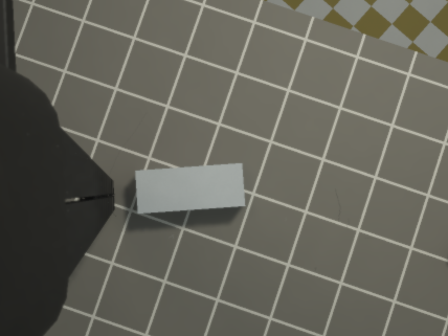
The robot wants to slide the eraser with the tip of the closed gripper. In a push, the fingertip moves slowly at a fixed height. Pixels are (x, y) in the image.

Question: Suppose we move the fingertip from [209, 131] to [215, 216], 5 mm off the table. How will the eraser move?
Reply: It slides, and turns clockwise by about 55° (seen from above).
